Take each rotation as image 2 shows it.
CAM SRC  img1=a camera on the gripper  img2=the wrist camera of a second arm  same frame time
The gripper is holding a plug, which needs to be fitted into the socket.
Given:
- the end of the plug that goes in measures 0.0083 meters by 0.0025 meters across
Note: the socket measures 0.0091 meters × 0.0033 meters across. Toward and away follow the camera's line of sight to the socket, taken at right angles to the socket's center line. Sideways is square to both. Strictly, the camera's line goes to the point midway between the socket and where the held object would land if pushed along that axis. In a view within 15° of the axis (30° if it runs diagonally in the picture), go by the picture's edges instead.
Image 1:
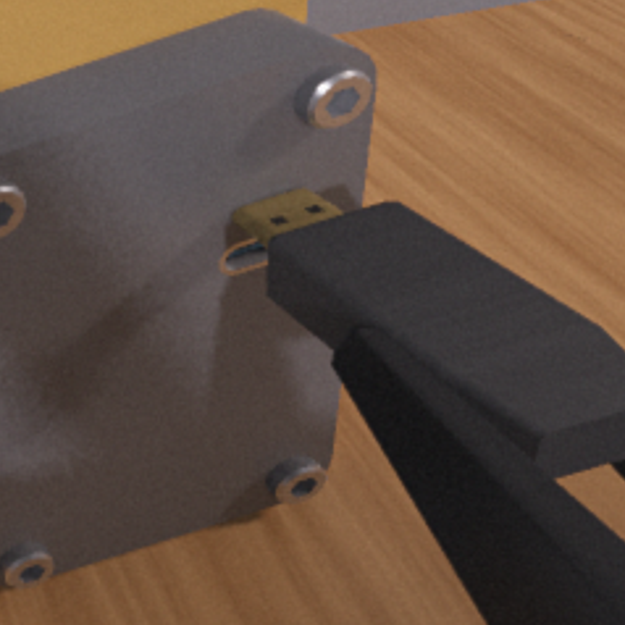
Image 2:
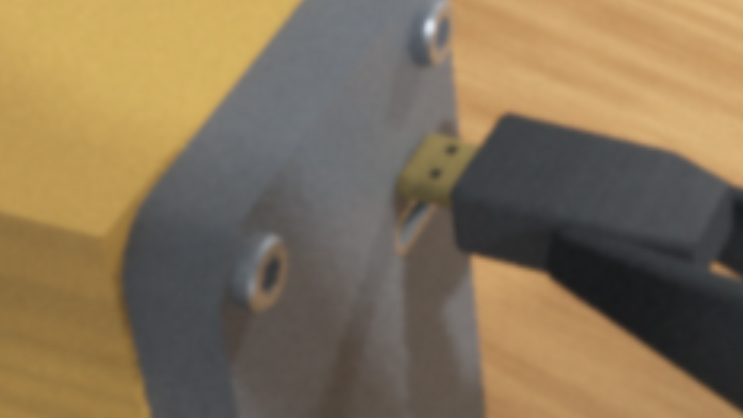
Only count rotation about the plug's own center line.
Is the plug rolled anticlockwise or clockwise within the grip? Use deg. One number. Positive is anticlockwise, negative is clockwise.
18

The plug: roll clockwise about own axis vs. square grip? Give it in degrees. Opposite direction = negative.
-18
